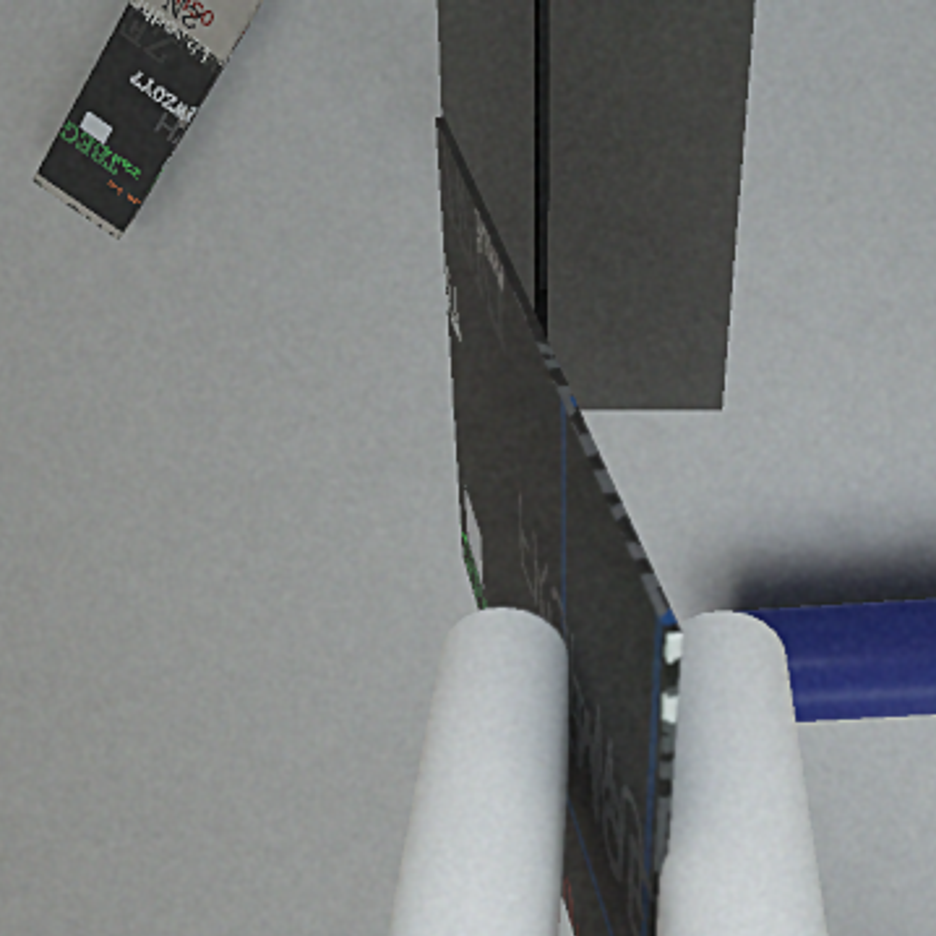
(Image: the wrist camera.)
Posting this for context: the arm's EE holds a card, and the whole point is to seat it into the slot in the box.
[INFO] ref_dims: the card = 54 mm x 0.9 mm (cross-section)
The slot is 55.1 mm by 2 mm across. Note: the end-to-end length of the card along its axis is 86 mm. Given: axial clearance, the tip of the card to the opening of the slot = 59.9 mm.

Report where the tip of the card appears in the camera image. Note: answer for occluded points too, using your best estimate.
(454, 359)

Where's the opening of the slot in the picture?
(541, 188)

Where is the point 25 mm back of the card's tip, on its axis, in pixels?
(494, 476)

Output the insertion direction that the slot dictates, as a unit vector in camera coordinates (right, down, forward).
[0.04, -0.59, 0.81]

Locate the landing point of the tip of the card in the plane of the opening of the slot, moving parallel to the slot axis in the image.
(483, 199)

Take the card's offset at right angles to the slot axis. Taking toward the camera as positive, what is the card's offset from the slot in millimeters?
-2.7 mm

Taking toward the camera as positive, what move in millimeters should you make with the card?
2.7 mm

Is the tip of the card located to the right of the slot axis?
no

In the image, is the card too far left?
Yes

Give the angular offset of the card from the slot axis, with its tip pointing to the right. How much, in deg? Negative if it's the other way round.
-14

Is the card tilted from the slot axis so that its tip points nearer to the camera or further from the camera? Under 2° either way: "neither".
nearer

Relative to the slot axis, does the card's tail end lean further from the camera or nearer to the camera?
further

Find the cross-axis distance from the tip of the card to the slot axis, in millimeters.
8.6 mm
